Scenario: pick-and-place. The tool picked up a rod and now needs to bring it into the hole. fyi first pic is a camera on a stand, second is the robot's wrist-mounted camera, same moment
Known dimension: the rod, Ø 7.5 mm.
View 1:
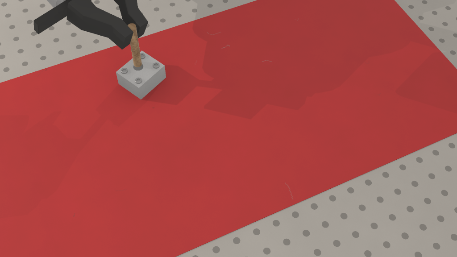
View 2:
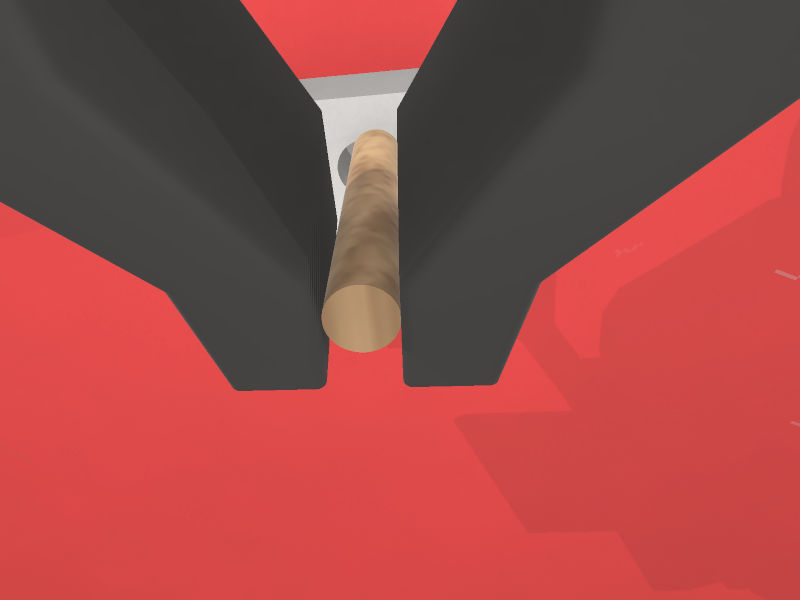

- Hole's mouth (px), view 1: (138, 66)
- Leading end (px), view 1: (137, 64)
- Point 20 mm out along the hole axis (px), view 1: (135, 52)
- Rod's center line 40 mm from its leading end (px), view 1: (132, 33)
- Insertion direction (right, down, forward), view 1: [-0.03, 0.55, 0.83]
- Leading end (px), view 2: (376, 152)
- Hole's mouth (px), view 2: (366, 168)
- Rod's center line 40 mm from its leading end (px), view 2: (365, 273)
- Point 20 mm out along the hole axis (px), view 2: (359, 217)
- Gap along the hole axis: 0.2 mm
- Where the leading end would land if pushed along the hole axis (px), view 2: (376, 152)
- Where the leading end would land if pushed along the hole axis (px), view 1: (137, 64)

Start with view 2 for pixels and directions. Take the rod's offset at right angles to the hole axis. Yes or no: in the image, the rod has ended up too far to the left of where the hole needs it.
No

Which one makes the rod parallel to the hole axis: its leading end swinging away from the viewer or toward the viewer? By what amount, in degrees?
0°

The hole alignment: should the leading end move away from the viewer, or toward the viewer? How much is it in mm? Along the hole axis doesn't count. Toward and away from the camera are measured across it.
Away, 2.8 mm

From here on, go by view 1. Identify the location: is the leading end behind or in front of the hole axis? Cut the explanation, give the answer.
Behind

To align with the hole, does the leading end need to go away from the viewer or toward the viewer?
Toward
